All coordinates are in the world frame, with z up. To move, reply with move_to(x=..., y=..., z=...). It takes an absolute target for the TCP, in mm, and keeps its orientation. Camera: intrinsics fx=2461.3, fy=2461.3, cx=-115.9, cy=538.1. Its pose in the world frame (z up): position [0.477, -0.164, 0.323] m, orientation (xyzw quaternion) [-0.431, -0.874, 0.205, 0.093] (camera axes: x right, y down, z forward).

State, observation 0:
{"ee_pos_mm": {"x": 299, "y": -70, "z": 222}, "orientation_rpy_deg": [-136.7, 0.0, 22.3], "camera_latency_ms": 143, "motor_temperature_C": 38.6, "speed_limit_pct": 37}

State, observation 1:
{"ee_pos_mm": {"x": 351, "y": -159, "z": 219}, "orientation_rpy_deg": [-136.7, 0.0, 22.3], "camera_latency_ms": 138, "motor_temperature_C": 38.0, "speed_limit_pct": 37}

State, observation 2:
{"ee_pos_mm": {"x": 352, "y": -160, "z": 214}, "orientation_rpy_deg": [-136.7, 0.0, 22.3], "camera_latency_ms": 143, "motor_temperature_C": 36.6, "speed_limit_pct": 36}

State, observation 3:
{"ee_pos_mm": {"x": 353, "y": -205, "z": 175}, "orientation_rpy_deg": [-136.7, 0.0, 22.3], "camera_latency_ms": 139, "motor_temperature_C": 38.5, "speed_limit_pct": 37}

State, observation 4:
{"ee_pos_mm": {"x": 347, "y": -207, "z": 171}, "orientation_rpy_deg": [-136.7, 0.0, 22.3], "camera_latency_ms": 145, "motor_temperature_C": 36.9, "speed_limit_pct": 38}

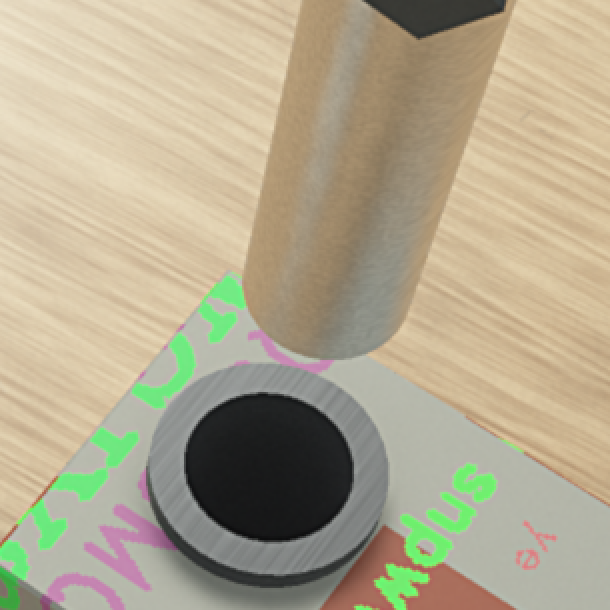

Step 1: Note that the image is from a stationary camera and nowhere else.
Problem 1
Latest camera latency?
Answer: 145 ms
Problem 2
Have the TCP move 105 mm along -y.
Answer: move_to(x=347, y=-312, z=171)
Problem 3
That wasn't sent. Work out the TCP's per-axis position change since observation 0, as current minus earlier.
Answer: {"x": 48, "y": -137, "z": -51}
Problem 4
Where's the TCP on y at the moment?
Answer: -207
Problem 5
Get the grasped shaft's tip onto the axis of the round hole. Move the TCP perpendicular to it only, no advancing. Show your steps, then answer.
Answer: Now at {"x": 347, "y": -207, "z": 171}
Move by {"x": -1, "y": -1, "z": 0}
x: 347 - 1 = 346
y: -207 - 1 = -208
z: 171 + 0 = 171
Final answer: move_to(x=346, y=-208, z=171)
